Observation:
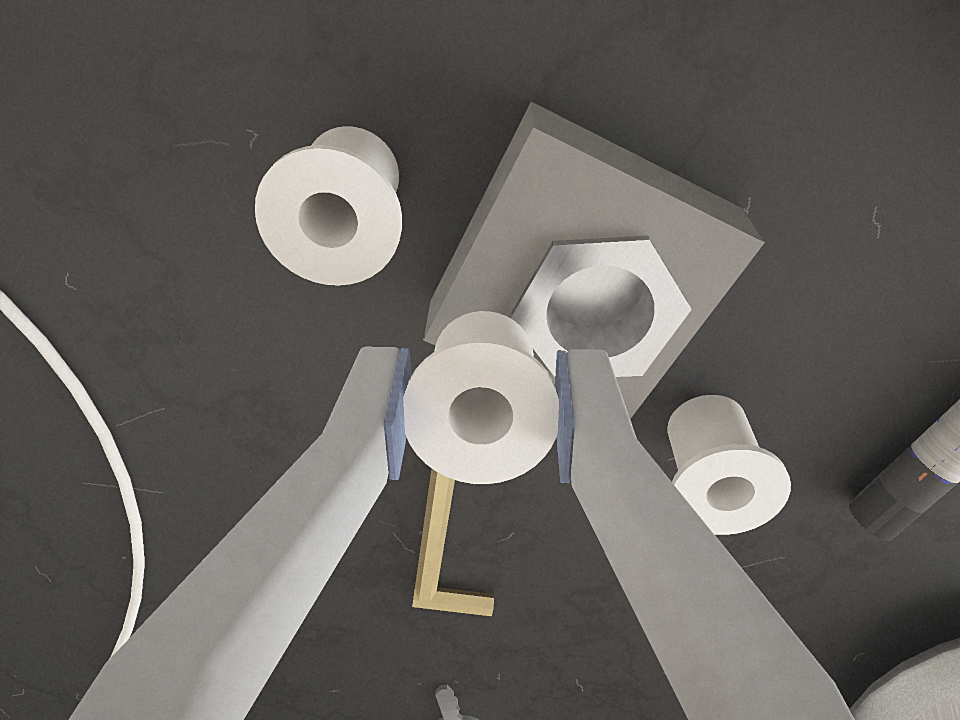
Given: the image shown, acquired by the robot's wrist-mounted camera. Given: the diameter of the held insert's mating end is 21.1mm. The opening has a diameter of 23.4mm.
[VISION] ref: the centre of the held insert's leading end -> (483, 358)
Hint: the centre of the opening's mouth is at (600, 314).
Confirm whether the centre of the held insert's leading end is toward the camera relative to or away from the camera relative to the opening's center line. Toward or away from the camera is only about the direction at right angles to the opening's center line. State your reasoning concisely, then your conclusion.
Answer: Leading end at (483, 358), opening at (600, 314)
Gap along the axis ≈ 9.4 mm
Pushed straight in, it lands at (484, 334)
Its miss has a component of 11.9 px away from the camera
Scale that way ≈ 3.89 px/mm
Offset = 11.9 / 3.89 = 3.1 mm
=> away
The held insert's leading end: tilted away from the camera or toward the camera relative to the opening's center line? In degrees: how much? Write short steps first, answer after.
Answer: Leading end at (483, 358)
20 mm back along its center line: (481, 400)
If it were straight, that would be at (480, 416)
The difference has a component of 15.3 px toward the camera
At about 4.24 px/mm, that's 15.3 / 4.24 = 3.6 mm
Its rear end leans asin(3.6 / 20) = 10° that way, so its leading end points away from the camera
=> away, 10°
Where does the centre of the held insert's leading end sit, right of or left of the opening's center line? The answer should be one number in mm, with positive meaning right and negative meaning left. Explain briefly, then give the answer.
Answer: Leading end at (483, 358), opening at (600, 314)
Gap along the axis ≈ 9.4 mm
Pushed straight in, it lands at (484, 334)
Its miss has a component of 116.4 px left
Scale that way ≈ 4.56 px/mm
Offset = 116.4 / 4.56 = 25.5 mm
=> -25.5
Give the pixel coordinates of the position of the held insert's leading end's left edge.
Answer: (434, 362)
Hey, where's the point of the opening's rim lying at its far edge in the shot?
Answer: (601, 358)
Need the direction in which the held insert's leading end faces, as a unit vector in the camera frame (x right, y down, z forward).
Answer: [0.02, -0.40, 0.92]
